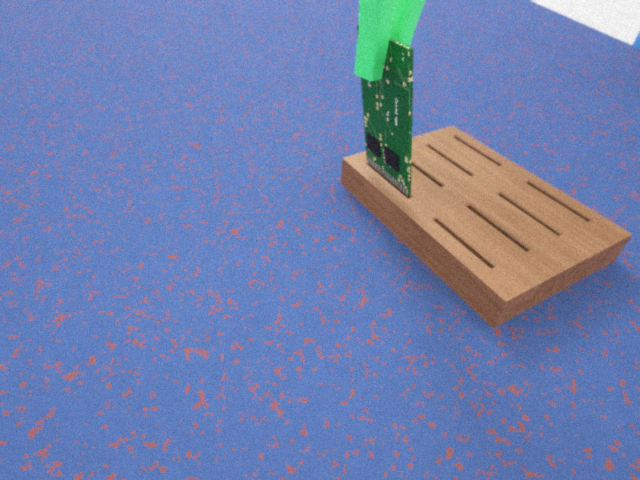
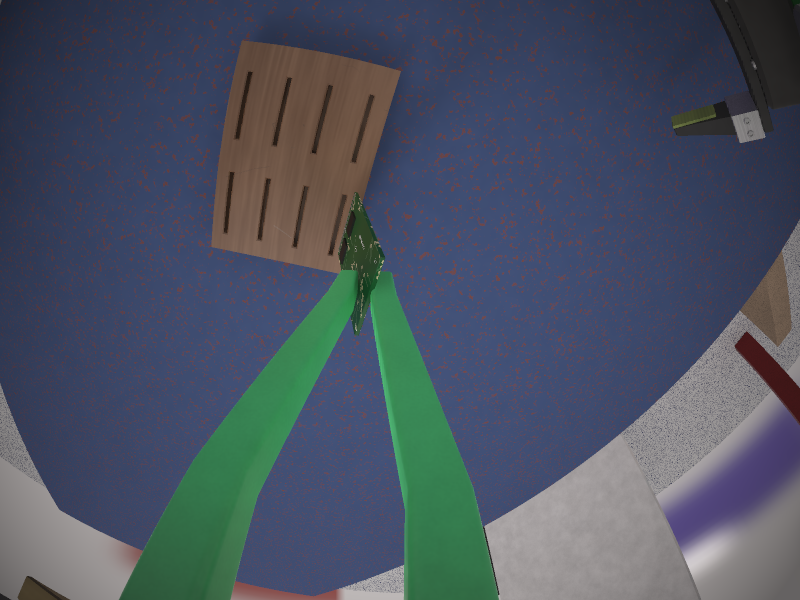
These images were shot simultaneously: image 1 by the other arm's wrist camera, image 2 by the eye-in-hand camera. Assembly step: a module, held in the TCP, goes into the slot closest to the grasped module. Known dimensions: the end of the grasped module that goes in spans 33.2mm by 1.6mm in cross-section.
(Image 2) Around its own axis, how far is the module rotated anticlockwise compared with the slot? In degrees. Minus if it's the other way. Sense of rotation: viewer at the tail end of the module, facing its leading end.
-1
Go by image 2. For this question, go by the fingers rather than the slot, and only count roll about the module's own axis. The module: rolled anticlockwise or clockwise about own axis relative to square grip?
Clockwise
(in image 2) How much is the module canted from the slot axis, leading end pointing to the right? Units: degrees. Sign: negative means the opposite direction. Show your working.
Leading end at (347, 223)
50 mm back along its center line: (362, 276)
If it were straight, that would be at (341, 269)
The difference has a component of 21.9 px to the right
At about 2.69 px/mm, that's 21.9 / 2.69 = 8.1 mm
Its tail end leans asin(8.1 / 50) = 9° that way, so its leading end points to the left
So: -9
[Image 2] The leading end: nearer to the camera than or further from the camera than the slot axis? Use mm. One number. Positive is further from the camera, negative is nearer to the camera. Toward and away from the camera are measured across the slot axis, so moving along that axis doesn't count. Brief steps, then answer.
Image 2: leading end at (347, 223), slot at (337, 226)
Image 1: leading end at (387, 177), slot at (388, 178)
Let g be the gap along the axis, d the offset away from image 2's camera, and s the offset to the right in image 2
s ≈ 4.8 mm
In image 2 it looks -2.5 mm out along the axis: 0.36 g + 0.93 d - 0.03 s = -2.5
In image 1 it looks 0.6 mm out along the axis: 0.83 g + 0.39 d - 0.39 s = 0.6
Solving: g = 5.1 mm, d = -4.5 mm
So: -4.5
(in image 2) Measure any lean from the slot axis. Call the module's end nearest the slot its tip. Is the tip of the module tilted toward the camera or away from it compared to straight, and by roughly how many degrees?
Toward the camera, 2°
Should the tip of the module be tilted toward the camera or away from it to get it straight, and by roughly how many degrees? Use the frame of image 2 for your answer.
Away from the camera, 2°
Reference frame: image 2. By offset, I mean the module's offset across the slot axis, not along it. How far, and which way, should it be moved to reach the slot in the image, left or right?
4.8 mm left
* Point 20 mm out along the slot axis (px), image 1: (393, 142)
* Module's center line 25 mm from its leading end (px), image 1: (386, 131)
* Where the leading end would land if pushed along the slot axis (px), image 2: (347, 219)
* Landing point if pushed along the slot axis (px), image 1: (386, 186)
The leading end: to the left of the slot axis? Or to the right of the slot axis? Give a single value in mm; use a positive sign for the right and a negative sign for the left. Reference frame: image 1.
-0.2
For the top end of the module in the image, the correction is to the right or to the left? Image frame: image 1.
right
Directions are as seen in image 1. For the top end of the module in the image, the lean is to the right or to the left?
left
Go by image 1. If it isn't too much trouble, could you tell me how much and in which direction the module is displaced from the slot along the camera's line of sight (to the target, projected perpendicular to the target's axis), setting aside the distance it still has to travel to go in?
6.4 mm toward the camera
